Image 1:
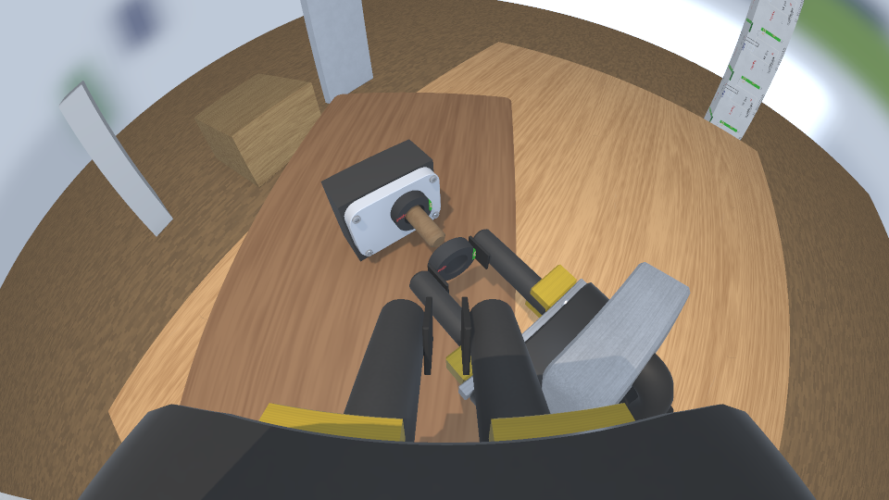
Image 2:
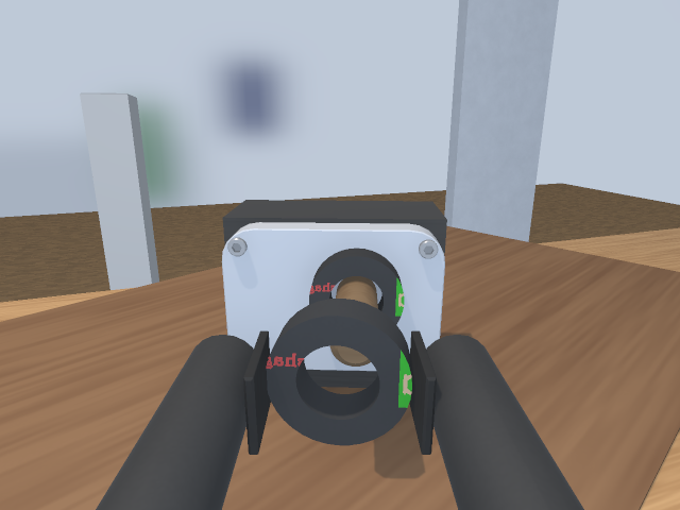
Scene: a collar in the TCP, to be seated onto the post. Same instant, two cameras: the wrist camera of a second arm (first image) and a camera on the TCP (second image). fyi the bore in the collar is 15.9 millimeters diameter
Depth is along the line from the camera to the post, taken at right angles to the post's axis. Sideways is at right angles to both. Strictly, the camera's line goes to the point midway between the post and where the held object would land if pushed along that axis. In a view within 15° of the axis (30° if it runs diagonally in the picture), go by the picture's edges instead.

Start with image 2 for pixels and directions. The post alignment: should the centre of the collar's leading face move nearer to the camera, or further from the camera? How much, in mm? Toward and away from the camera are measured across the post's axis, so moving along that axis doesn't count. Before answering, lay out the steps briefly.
Image 2: leading end at [342, 360], post at [355, 347]
Image 1: leading end at [448, 254], post at [439, 241]
Let g be the gap along the axis, d the offset away from image 2's camera, and s the offset to the right in image 2
s ≈ -2.8 mm
In image 2 it looks 2.6 mm out along the axis: 0.48 g + 0.88 d + 0.02 s = 2.6
In image 1 it looks 9.0 mm out along the axis: 0.87 g + 0.45 d + 0.19 s = 9.0
Solving: g = 13.1 mm, d = -4.1 mm
Final answer: further, 4.1 mm
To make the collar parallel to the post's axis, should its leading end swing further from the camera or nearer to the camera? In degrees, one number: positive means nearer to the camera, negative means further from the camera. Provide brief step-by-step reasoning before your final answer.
Leading end at [342, 360]
10 mm back along its center line: [336, 388]
If it were straight, that would be at [340, 388]
The difference has a component of 0.0 px nearer to the camera
At about 4.69 px/mm, that's 0.0 / 4.69 = 0.0 mm
Its tail end leans asin(0.0 / 10) = 0° that way
Final answer: 0
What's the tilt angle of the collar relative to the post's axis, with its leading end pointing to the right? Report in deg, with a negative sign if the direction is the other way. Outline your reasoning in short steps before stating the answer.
Leading end at [342, 360]
10 mm back along its center line: [336, 388]
If it were straight, that would be at [340, 388]
The difference has a component of 3.6 px to the left
At about 5.4 px/mm, that's 3.6 / 5.4 = 0.7 mm
Its tail end leans asin(0.7 / 10) = 4° that way, so its leading end points to the right
Final answer: 4
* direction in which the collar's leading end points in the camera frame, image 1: [-0.54, -0.68, 0.50]
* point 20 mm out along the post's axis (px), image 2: [354, 398]
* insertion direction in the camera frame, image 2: [0.04, -0.30, 0.95]
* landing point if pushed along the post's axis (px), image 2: [344, 331]
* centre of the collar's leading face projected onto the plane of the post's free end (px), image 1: [435, 239]
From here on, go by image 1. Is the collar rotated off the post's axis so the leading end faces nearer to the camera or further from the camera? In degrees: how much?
further, 1 degree
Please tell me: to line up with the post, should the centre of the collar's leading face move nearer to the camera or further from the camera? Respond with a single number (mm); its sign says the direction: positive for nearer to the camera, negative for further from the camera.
-4.8
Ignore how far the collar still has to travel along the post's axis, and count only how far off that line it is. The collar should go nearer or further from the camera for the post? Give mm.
Further, 4.8 mm.
